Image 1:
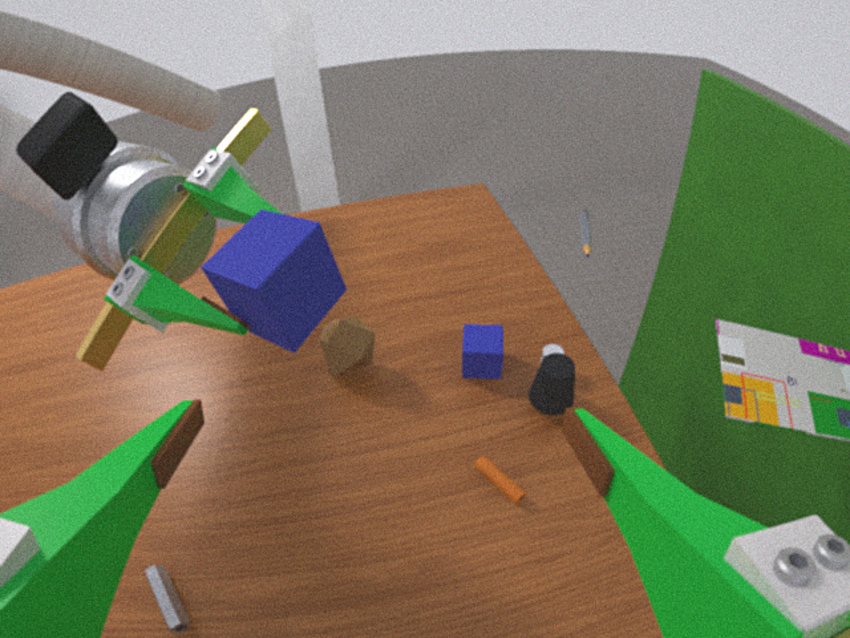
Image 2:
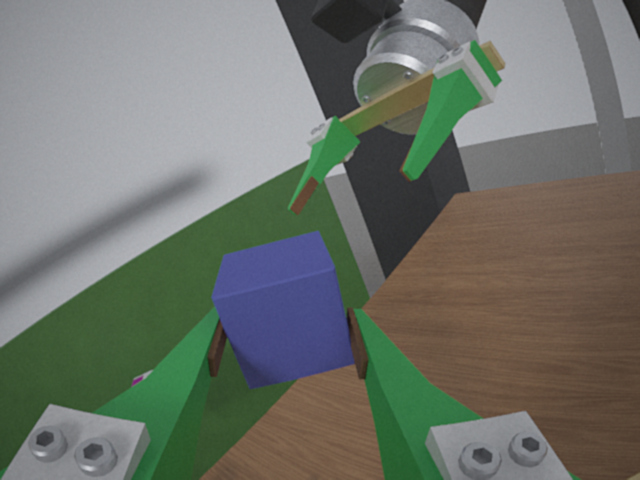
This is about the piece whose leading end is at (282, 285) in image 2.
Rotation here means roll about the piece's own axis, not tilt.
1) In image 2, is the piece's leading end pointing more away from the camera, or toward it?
Away
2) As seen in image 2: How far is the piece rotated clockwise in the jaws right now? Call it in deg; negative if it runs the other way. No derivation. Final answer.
-15
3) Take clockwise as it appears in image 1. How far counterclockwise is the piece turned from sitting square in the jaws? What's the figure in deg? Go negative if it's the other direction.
-15
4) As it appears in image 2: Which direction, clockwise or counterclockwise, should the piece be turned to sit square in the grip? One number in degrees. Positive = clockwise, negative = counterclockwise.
15
